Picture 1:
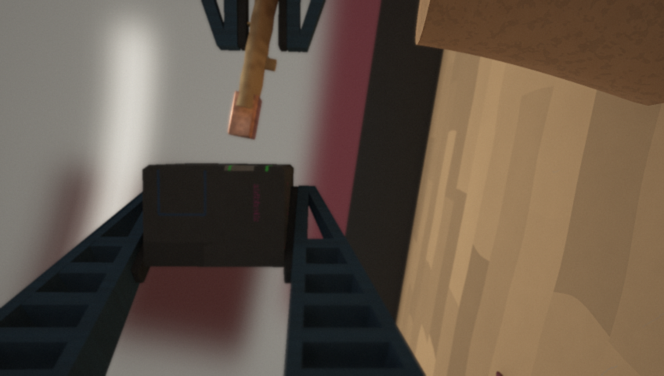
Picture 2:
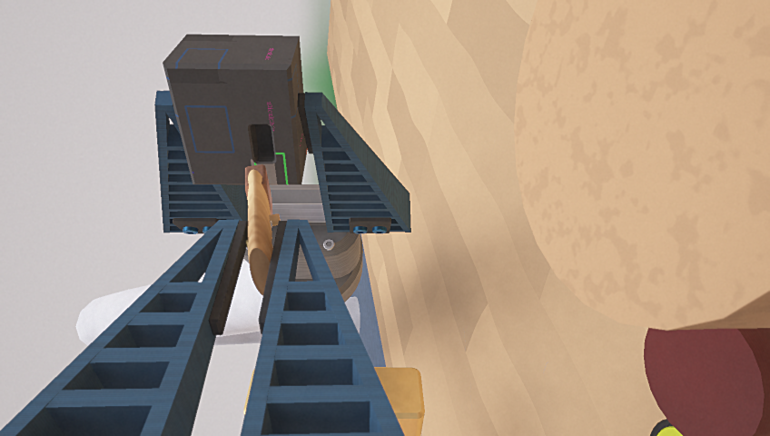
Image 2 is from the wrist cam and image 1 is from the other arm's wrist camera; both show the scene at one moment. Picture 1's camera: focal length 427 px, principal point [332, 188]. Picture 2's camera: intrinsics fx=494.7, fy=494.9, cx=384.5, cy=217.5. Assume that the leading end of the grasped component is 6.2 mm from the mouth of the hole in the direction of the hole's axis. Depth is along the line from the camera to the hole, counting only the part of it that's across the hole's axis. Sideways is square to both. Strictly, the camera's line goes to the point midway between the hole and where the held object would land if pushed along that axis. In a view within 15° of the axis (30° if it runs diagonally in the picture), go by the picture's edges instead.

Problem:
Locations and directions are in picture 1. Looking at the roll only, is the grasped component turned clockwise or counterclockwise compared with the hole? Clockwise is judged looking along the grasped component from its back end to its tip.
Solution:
Counterclockwise
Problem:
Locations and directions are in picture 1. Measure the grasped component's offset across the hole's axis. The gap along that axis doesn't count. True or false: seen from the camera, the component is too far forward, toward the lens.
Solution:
True
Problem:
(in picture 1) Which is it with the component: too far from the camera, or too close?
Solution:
Too close to the camera, 7.2 mm.
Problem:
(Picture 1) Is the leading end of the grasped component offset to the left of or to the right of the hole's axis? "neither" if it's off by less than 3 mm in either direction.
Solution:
neither
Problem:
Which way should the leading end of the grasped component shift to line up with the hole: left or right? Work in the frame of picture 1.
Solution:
Right
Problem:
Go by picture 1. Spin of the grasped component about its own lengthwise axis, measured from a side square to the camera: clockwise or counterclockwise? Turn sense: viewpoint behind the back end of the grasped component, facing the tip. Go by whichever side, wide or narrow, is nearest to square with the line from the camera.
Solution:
Clockwise
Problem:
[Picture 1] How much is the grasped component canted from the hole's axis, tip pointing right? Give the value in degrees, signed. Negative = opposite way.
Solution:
-10
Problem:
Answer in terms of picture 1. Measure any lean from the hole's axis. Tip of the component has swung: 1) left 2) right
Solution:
1
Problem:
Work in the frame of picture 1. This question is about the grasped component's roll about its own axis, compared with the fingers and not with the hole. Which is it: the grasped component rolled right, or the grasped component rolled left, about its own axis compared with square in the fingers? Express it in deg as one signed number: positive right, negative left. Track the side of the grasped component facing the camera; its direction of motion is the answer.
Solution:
+3
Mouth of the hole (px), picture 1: [251, 164]
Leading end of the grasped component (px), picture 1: [242, 137]
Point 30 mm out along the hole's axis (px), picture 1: [251, 36]
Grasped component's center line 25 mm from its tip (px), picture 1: [262, 23]
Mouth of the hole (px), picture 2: [262, 144]
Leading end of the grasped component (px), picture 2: [258, 182]
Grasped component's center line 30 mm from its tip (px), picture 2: [261, 260]
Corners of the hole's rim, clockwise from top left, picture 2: [249, 125], [270, 125], [275, 162], [254, 162]
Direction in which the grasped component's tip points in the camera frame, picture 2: [-0.22, -0.61, 0.77]
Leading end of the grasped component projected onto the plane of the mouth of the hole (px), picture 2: [262, 169]
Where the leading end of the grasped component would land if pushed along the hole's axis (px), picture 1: [242, 165]
